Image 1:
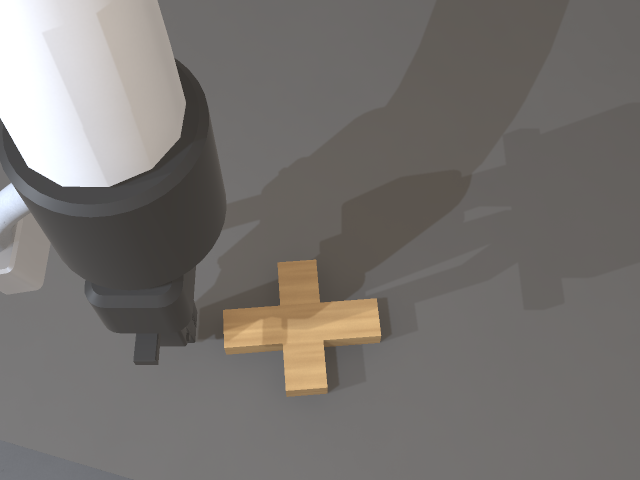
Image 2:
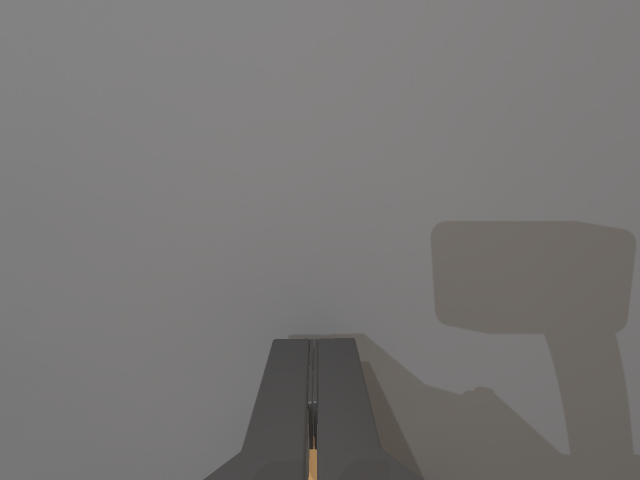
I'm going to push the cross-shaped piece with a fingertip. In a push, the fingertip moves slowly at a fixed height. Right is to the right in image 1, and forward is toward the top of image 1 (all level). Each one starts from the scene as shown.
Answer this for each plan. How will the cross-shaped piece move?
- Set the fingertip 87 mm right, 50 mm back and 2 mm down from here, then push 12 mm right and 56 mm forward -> It slides, and turns counterclockwise by about 25° (seen from above).
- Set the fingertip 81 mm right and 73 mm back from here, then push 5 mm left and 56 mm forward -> It slides, and turns counterclockwise by about 10° (seen from above).
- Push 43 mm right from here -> It slides along with almost no turn.
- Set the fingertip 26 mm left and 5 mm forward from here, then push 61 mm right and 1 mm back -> It slides along with almost no turn.
